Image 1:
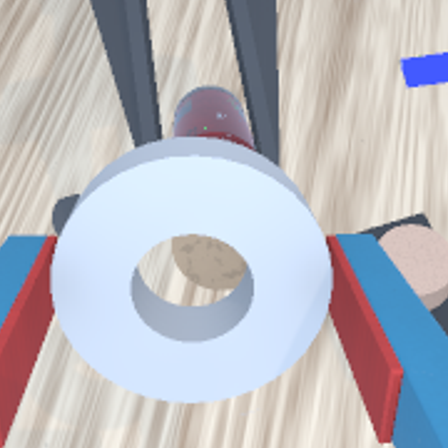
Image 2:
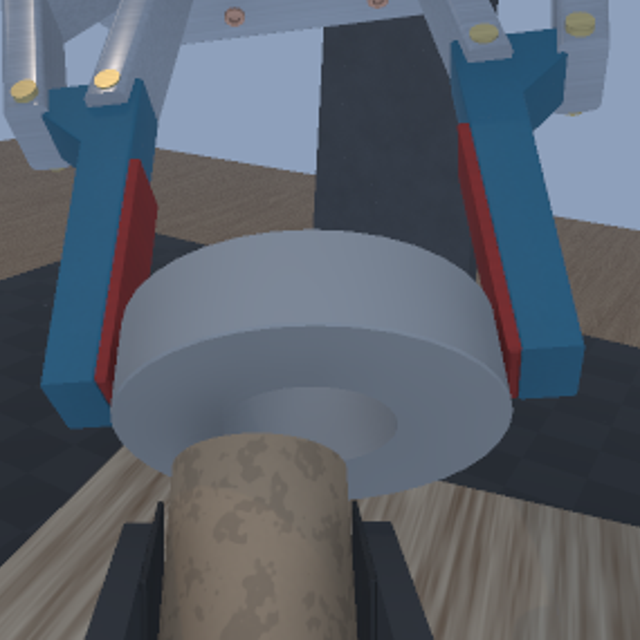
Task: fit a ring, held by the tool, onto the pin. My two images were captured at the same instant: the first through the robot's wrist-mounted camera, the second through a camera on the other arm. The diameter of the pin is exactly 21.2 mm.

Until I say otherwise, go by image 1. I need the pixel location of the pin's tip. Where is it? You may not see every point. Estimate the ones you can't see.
x=223, y=245
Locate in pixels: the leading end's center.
x=192, y=258
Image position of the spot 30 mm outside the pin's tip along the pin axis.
x=232, y=331
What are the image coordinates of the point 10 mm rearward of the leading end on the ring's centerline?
x=192, y=284
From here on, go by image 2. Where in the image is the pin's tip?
x=259, y=471
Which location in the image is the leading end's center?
x=309, y=427
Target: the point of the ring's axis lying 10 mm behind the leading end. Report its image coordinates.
x=306, y=354
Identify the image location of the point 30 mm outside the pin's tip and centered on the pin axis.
x=260, y=265
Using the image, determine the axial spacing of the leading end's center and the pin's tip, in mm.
5 mm
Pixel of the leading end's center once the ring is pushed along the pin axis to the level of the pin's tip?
x=311, y=469
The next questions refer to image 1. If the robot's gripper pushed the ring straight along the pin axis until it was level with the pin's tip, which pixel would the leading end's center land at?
x=192, y=246
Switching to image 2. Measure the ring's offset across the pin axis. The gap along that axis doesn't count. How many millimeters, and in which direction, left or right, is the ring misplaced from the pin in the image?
6 mm, right
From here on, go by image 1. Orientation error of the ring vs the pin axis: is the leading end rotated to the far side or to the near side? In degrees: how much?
Far side, 0.6°
